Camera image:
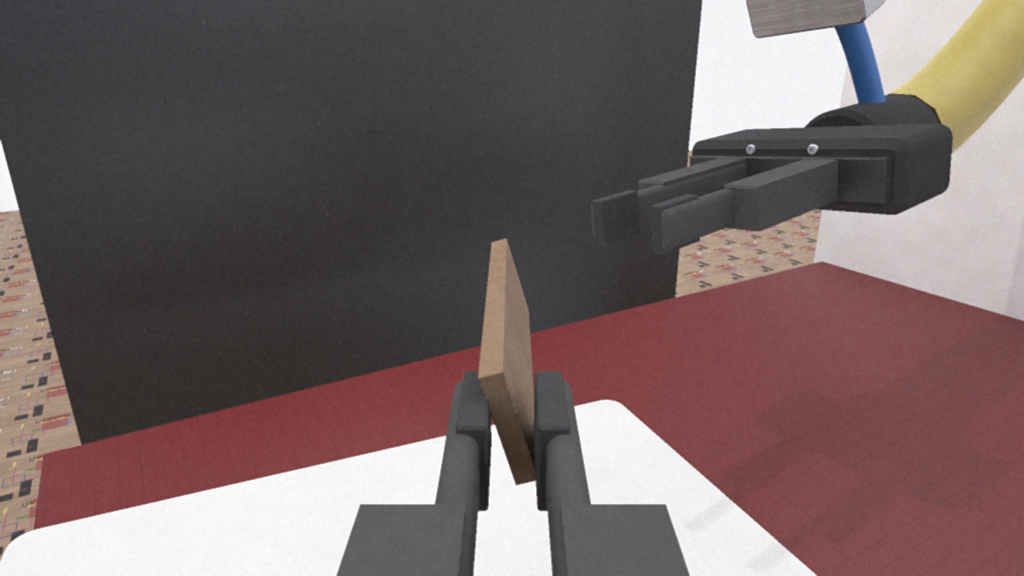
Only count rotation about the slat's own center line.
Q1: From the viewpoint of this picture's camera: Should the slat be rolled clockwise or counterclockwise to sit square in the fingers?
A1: clockwise
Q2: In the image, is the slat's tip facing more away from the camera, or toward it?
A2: away
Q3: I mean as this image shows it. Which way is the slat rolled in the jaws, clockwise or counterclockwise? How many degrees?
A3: counterclockwise, 16.2°
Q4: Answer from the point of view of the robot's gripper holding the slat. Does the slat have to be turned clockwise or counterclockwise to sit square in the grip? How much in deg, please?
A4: clockwise, 16.2°
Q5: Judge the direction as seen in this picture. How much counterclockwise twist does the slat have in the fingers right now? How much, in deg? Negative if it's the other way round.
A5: 16.2
